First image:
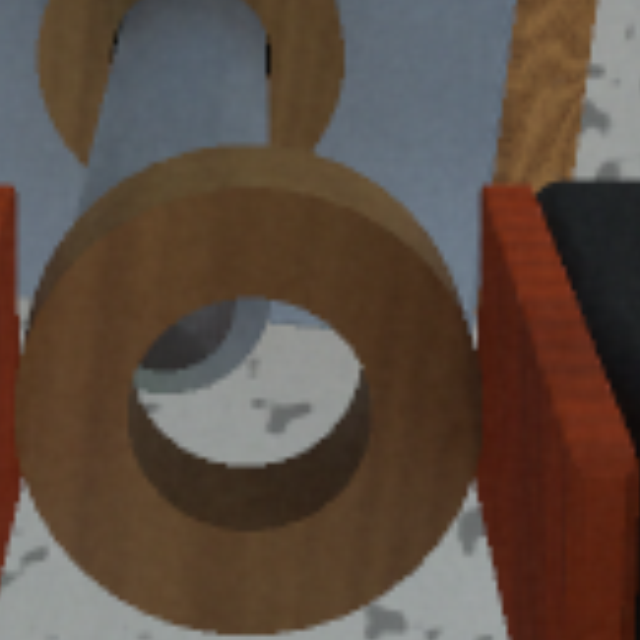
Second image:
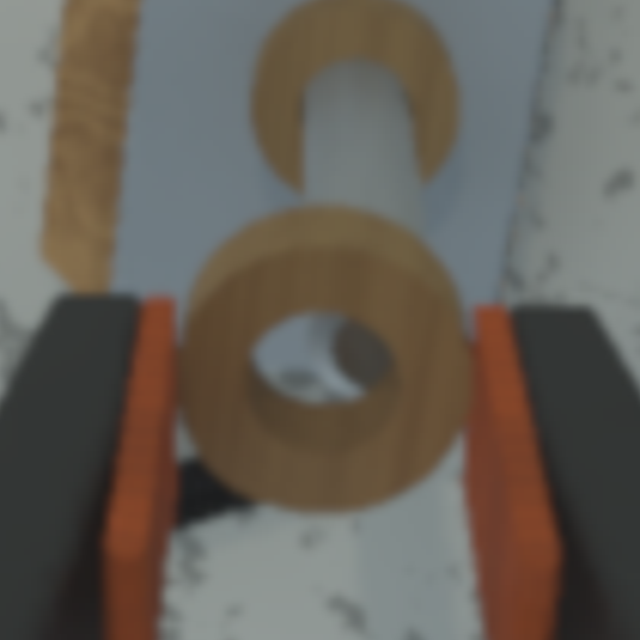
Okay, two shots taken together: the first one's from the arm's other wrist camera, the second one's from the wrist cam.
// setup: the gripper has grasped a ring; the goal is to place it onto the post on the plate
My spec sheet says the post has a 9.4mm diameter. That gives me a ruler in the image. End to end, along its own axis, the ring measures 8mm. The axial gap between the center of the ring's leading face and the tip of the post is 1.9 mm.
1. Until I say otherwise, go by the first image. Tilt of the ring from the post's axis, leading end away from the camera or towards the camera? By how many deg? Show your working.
Leading end at x=246, y=357
10 mm back along its center line: x=250, y=436
If it were straight, that would be at x=245, y=436
The difference has a component of 0.2 px towards the camera
At about 23.95 px/mm, that's 0.2 / 23.95 = 0.0 mm
Its rear end leans asin(0.0 / 10) = 0° that way
So: 0°

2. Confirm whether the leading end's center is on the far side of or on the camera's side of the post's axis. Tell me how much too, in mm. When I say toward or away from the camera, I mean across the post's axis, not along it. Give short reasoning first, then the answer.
The first image: leading end at x=246, y=357, post at x=164, y=304
The second image: leading end at x=324, y=335, post at x=375, y=349
Let g be the gap along the axis, d the offset away from the first image's camera, and s the offset to the right in the first image
s ≈ 3.7 mm
In the first image it looks 1.9 mm out along the axis: 0.29 g + 0.95 d - 0.05 s = 1.9
In the second image it looks -1.2 mm out along the axis: 0.42 g - 0.89 d - 0.16 s = -1.2
Solving: g = 1.9 mm, d = 1.6 mm
So: Far side, 1.6 mm
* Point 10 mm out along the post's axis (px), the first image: x=156, y=377
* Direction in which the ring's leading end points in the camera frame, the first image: [-0.02, -0.22, 0.98]
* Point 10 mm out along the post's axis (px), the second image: x=380, y=414
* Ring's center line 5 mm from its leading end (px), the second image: x=323, y=367
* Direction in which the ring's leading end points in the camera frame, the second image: [0.04, -0.46, 0.89]
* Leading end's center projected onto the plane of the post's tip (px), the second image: x=324, y=324
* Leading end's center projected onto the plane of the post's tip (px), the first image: x=246, y=343

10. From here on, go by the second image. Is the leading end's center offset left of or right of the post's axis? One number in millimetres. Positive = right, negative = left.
-3.4

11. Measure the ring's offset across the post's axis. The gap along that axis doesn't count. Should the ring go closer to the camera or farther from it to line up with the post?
Farther
